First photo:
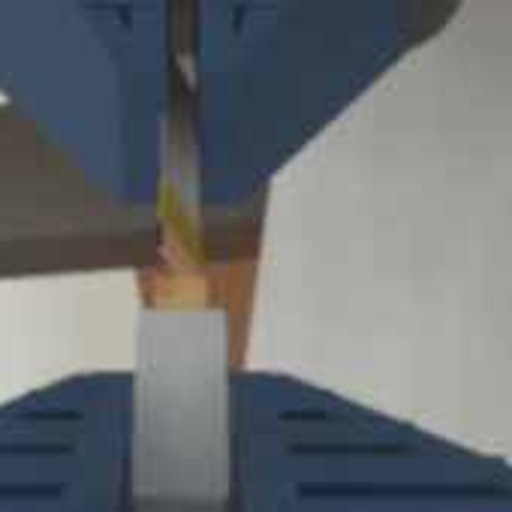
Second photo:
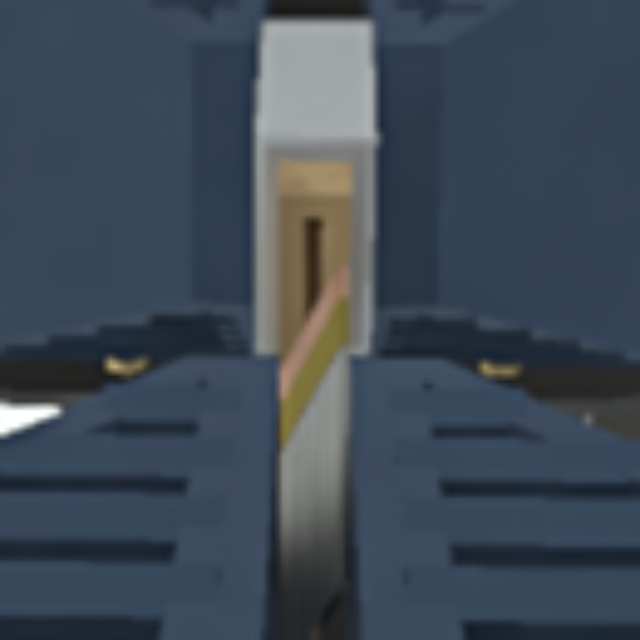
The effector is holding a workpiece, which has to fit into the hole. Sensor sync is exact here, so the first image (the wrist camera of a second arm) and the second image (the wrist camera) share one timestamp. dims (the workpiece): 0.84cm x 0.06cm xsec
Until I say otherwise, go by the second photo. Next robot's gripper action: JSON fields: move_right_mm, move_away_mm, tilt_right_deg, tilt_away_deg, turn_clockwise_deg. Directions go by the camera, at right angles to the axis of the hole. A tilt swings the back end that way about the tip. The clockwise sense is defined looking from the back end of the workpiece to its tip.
{"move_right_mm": 0.0, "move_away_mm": 1.9, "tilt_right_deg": 0, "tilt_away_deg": 0, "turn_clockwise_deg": -25}

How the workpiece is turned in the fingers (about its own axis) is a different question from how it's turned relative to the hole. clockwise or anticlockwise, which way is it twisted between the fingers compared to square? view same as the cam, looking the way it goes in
clockwise

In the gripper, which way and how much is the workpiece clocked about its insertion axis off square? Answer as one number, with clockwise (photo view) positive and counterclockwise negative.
25.5°
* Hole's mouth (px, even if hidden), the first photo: (180, 328)
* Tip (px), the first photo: (180, 276)
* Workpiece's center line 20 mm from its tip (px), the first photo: (180, 145)
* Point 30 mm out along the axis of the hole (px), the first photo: (180, 125)
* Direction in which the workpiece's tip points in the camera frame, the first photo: [0.00, 0.78, -0.63]
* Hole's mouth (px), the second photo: (313, 284)
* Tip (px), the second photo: (312, 324)
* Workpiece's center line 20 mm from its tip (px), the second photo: (310, 500)
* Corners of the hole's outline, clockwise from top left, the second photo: (305, 219), (323, 219), (322, 347), (304, 347)
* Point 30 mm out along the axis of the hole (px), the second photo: (310, 541)
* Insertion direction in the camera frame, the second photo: [0.01, -0.54, 0.84]
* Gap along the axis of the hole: 9 mm
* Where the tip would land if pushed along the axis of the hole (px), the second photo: (313, 257)
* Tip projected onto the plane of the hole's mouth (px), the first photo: (180, 342)

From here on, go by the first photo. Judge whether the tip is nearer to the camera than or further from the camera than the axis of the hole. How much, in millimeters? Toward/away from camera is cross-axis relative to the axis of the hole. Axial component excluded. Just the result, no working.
2 mm further

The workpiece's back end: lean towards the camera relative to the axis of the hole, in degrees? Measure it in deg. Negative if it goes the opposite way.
0.0
